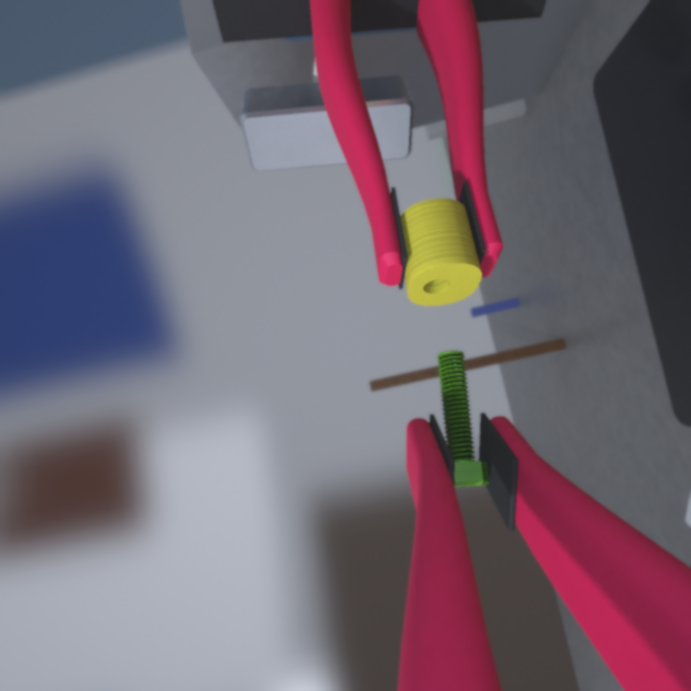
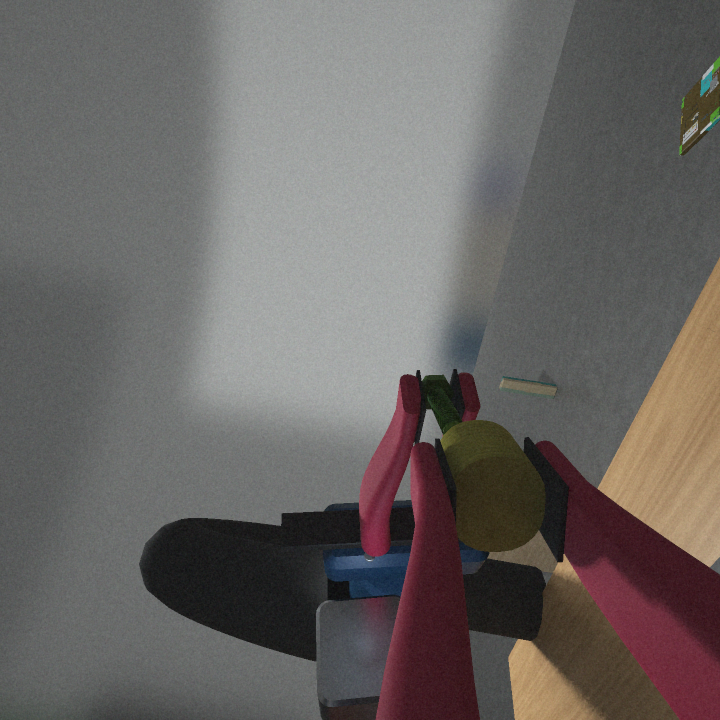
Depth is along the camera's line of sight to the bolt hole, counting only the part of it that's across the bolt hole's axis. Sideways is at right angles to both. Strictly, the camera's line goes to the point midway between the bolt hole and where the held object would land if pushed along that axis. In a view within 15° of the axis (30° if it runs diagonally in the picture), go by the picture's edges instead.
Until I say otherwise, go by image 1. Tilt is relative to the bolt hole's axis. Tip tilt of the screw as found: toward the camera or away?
As found, the tip is tilted 5° toward the camera.
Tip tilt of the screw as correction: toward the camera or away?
As correction, the tip should be tilted 5° away from the camera.
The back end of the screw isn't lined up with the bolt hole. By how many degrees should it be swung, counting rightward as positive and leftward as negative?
+5°
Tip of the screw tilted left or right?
Right
